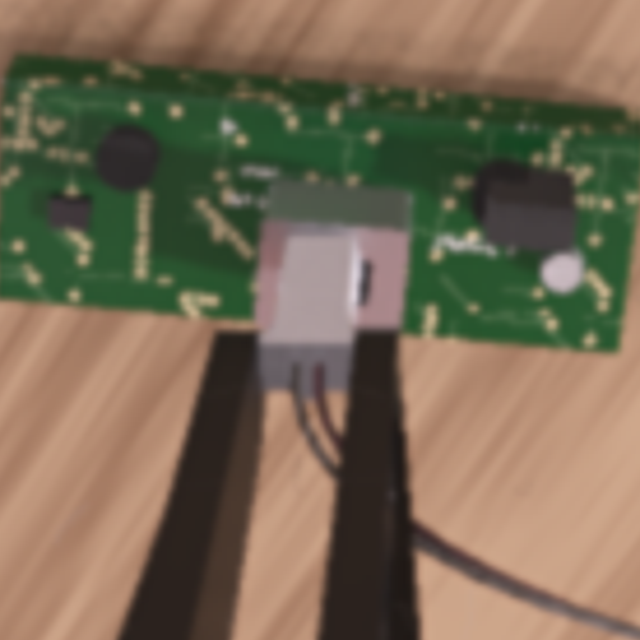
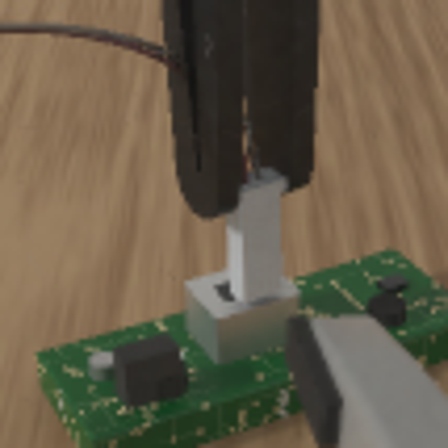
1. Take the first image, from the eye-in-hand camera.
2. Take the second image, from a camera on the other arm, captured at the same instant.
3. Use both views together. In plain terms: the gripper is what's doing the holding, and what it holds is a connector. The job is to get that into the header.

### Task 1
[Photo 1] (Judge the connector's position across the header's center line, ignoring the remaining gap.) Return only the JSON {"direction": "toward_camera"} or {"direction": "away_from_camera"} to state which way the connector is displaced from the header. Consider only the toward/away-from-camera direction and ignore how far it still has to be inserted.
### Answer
{"direction": "toward_camera"}

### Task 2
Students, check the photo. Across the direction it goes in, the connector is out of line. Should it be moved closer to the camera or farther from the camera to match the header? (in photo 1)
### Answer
Farther
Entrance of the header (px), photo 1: x=331, y=279
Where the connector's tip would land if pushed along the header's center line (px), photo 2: x=256, y=294
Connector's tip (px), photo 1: x=322, y=256
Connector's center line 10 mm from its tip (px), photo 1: x=315, y=311
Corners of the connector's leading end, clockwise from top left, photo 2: x=228, y=293, x=267, y=279, x=283, y=291, x=244, y=305
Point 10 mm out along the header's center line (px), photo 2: x=240, y=231

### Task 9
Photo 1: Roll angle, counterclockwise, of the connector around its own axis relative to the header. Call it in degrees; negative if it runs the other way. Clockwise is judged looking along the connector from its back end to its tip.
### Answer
+6.1
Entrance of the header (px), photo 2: x=241, y=287
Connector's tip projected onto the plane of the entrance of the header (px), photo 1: x=323, y=254
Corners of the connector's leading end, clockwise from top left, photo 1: x=286, y=236, x=357, y=235, x=359, y=276, x=288, y=276
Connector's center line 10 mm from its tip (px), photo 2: x=254, y=234
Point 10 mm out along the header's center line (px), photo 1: x=324, y=334
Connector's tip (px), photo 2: x=256, y=292
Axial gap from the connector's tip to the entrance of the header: 0.4 mm
